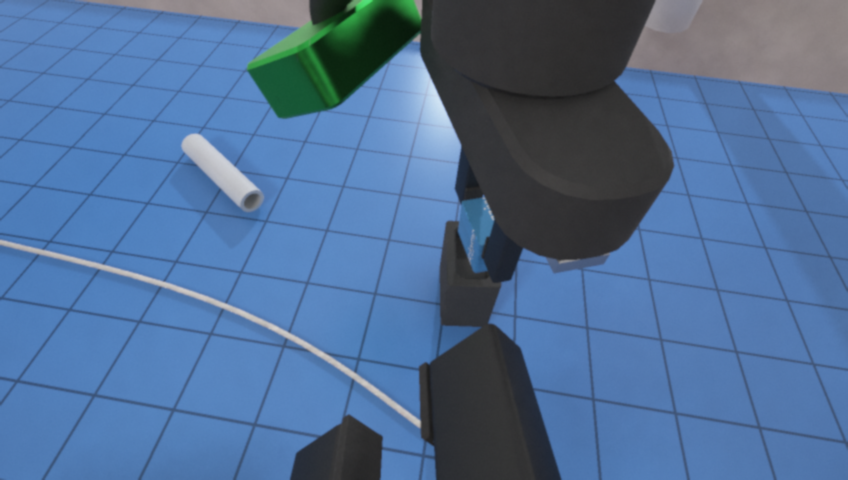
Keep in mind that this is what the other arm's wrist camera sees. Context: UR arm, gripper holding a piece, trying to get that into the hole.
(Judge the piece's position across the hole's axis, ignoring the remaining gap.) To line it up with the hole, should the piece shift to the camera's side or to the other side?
the other side
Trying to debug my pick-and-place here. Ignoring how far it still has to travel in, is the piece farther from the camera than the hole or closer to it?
Closer
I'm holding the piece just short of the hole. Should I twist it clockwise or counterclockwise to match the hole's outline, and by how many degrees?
Clockwise, 14.6 degrees.
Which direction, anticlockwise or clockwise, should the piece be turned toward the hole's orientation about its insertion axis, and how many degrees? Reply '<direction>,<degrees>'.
clockwise,14.6
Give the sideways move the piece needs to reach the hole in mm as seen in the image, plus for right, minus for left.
-2.1 mm
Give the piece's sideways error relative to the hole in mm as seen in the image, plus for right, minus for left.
+2.1 mm
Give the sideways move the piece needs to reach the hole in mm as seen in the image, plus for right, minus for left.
-2.1 mm
